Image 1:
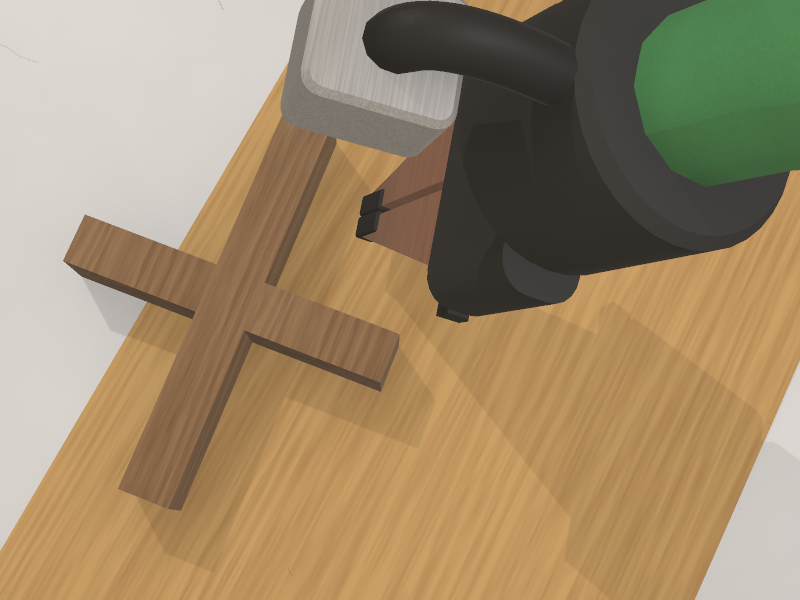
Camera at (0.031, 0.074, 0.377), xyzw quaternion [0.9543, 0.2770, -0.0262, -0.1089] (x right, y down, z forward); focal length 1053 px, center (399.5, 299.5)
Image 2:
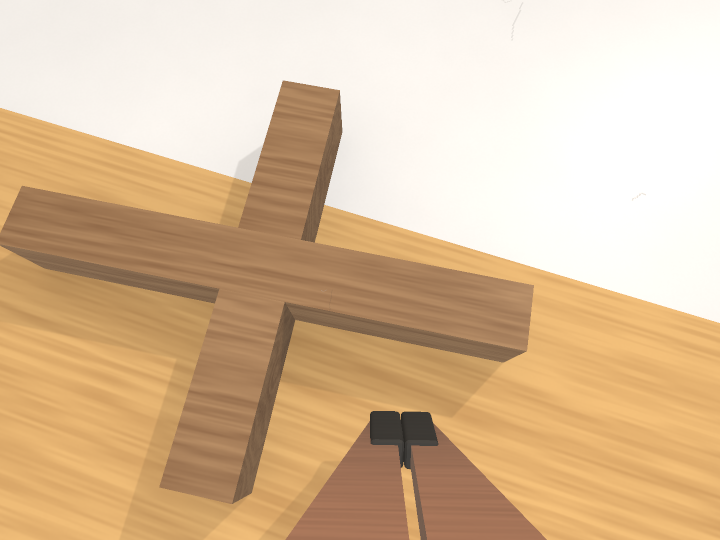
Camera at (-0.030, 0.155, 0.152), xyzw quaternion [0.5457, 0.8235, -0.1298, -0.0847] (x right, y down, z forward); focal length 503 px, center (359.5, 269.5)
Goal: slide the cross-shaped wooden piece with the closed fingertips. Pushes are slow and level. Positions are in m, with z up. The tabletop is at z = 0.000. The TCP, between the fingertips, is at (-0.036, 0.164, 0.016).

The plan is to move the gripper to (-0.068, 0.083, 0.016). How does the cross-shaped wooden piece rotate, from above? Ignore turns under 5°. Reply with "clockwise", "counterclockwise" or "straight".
clockwise

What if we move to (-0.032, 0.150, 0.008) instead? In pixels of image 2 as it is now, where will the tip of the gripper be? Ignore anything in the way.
(344, 418)
